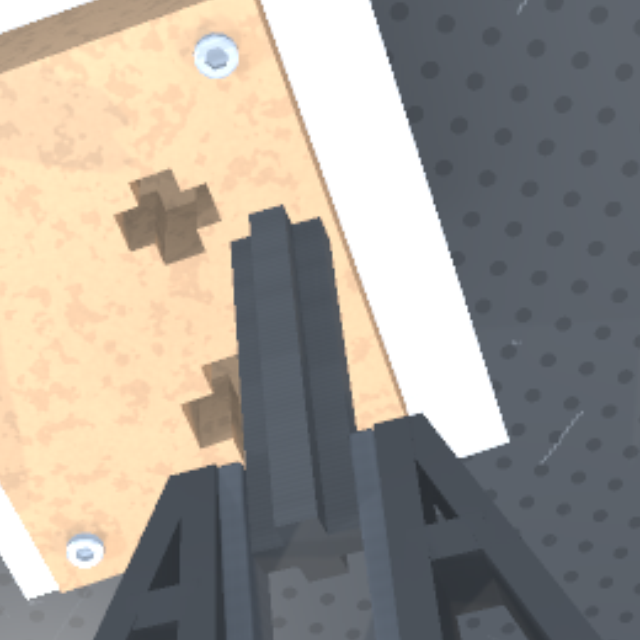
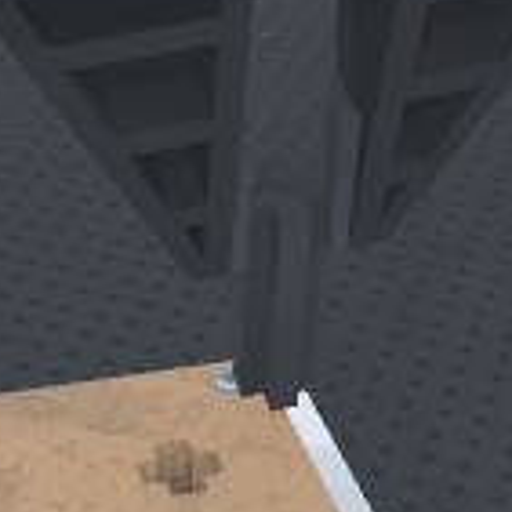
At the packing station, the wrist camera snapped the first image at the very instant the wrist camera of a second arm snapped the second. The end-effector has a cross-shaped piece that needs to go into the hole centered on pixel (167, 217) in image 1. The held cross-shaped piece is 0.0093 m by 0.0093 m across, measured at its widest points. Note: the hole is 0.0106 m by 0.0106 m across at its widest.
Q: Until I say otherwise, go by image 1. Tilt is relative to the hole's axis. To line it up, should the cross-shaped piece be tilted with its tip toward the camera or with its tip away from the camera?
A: Tilt it 19° with its tip away from the camera.
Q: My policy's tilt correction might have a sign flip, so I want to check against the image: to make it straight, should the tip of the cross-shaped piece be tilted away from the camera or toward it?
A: The tip should be tilted away from the camera.
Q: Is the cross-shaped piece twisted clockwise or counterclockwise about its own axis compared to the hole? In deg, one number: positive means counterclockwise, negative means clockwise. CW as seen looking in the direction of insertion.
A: 0
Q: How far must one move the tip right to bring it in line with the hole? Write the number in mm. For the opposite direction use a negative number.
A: -11.4
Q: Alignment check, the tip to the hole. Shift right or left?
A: left
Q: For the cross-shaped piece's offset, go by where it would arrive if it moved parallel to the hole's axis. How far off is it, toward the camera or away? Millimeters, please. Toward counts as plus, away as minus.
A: +2.4 mm
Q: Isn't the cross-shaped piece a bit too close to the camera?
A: Yes
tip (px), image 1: [280, 240]
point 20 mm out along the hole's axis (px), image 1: [166, 308]
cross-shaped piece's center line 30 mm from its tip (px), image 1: [307, 497]
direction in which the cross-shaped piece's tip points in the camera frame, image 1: [-0.10, -0.73, 0.68]
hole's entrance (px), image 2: [179, 466]
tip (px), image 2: [272, 378]
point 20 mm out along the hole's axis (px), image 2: [181, 335]
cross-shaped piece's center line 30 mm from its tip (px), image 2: [281, 220]
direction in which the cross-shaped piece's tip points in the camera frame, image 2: [0.02, 0.65, 0.76]
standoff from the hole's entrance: 12.3 mm
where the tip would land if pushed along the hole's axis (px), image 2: [269, 457]
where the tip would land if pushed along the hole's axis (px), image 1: [272, 190]
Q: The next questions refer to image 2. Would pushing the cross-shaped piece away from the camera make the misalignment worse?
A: Yes
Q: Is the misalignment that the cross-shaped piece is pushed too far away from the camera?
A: Yes
